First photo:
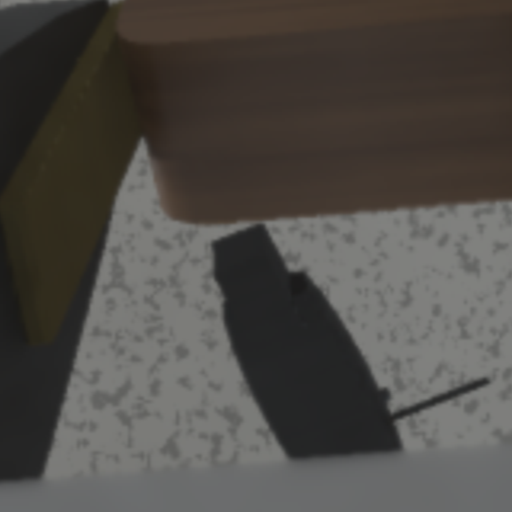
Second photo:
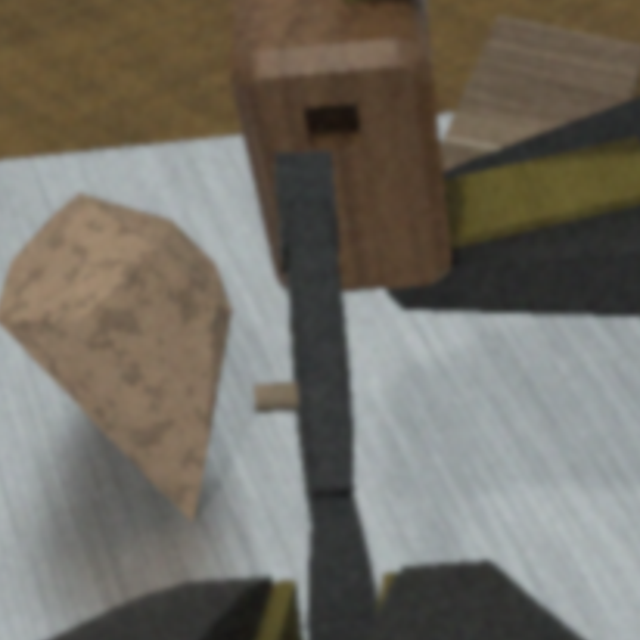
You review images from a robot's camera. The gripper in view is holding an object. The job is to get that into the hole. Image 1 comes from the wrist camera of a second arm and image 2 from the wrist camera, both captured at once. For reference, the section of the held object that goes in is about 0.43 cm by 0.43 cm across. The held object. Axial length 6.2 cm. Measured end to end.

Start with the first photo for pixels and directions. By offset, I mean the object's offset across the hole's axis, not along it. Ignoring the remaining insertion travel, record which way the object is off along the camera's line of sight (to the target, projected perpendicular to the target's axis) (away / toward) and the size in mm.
Away, 3 mm
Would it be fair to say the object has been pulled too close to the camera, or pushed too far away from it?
pushed
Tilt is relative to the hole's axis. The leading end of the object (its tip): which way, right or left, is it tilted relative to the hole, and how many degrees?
Left, 13°
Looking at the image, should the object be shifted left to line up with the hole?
No
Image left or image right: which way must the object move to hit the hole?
Image right
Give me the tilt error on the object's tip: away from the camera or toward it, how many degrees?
Away from the camera, 5°
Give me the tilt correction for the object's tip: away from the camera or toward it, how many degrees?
Toward the camera, 5°
